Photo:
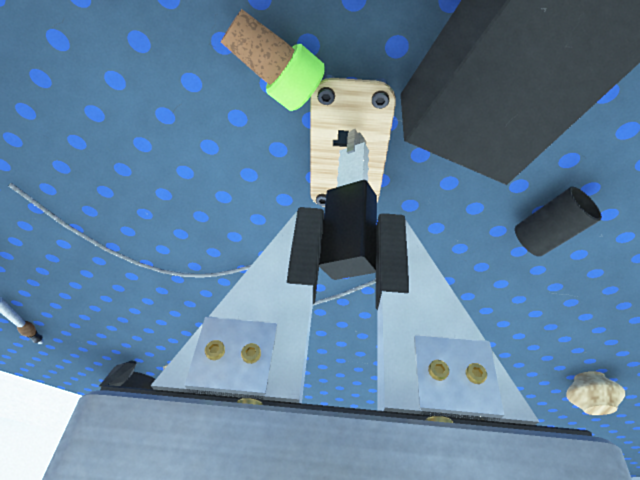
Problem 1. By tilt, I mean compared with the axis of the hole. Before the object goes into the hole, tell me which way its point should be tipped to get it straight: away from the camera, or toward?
Away
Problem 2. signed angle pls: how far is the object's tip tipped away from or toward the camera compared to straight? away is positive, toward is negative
-7°
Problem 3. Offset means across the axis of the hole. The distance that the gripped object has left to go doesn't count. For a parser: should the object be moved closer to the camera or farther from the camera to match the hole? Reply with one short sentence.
It should be moved farther from the camera.
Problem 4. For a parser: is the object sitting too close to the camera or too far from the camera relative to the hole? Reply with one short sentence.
It is too close to the camera.
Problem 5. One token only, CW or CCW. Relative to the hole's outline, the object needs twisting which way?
CW
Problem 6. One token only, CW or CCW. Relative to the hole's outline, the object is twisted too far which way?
CCW
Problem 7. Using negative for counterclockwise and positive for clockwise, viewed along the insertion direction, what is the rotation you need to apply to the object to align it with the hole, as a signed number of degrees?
+30°
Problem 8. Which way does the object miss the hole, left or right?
right
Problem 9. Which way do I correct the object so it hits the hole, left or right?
left
